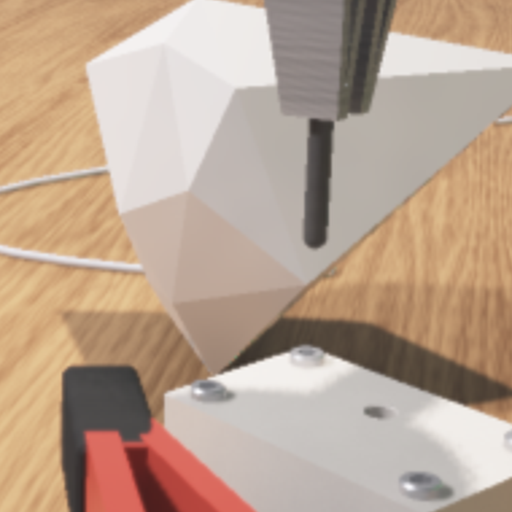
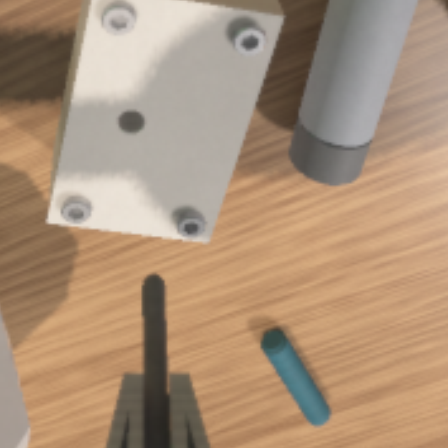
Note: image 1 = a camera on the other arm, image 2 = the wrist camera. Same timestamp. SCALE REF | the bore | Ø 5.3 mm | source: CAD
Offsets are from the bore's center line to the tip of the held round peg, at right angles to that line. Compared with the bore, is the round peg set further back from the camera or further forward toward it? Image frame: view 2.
Further back
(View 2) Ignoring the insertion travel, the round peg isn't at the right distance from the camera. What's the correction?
Bring it closer to the camera.
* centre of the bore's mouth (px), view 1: (381, 411)
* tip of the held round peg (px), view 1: (314, 248)
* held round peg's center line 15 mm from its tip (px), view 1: (319, 160)
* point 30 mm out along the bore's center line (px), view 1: (392, 244)
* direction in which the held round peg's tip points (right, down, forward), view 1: [0.04, 0.94, 0.34]
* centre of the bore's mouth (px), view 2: (130, 122)
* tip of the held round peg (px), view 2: (153, 277)
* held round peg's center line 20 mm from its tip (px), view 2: (155, 380)
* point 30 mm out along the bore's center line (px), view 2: (135, 233)
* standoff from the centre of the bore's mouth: 27.8 mm
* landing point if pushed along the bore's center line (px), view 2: (146, 170)
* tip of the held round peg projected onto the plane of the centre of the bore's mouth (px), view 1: (307, 399)
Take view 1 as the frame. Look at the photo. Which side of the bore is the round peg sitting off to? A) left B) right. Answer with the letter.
A
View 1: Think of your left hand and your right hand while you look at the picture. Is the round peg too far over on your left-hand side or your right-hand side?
It's too far over on the left-hand side.
